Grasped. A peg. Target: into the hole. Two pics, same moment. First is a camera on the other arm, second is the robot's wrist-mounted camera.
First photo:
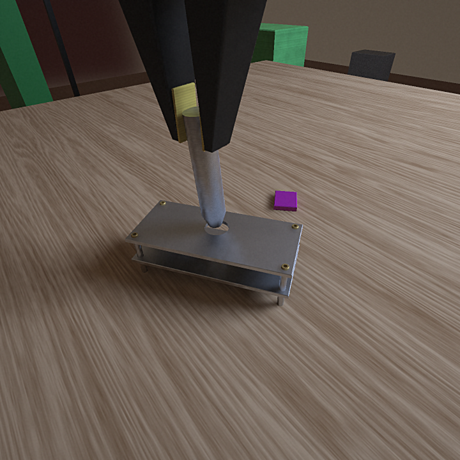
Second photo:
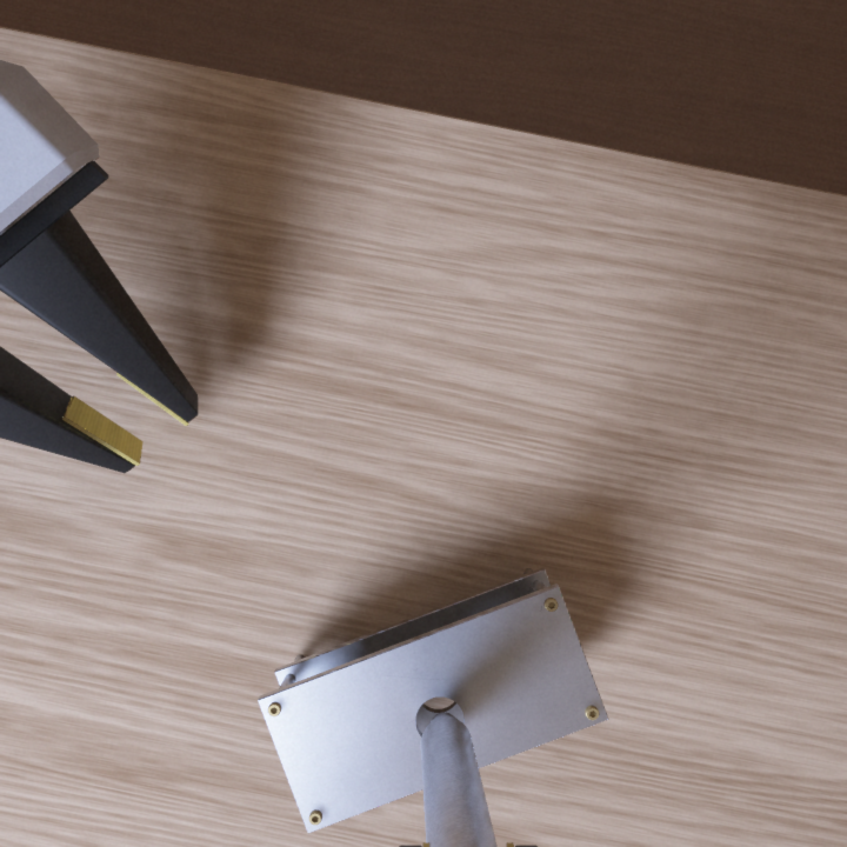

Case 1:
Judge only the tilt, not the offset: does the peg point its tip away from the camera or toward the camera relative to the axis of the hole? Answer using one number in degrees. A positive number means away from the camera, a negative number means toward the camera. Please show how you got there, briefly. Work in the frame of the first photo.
If it were straight, the peg would be seen about 52° from end-on
It's seen about 52° from end-on
Its rear end leans 52 - 52 = 0°
Final answer: 0
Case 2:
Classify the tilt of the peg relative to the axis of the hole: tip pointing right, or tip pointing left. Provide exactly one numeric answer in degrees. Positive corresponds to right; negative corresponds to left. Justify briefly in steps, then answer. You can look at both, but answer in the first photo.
Tip at (215, 223)
50 mm back along its center line: (206, 166)
If it were straight, that would be at (211, 165)
The difference has a component of 5.2 px left
At about 1.48 px/mm, that's 5.2 / 1.48 = 3.5 mm
Its rear end leans asin(3.5 / 50) = 4° that way, so its tip points right
Final answer: 4
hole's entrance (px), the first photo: (216, 227)
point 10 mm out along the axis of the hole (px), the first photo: (216, 217)
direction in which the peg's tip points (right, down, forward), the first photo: [0.09, 0.76, 0.64]
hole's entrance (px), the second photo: (440, 721)
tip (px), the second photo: (443, 726)
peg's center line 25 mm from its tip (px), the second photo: (450, 768)
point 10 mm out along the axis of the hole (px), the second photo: (440, 738)
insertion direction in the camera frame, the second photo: [0.00, 0.00, 1.00]
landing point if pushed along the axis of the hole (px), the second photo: (443, 721)
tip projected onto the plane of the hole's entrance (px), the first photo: (215, 226)
